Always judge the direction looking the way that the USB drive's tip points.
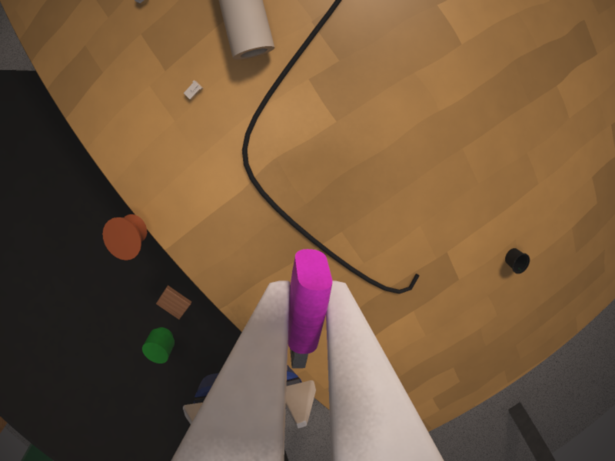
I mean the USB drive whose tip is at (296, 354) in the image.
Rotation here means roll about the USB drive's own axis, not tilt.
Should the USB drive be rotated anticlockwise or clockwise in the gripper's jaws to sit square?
Clockwise
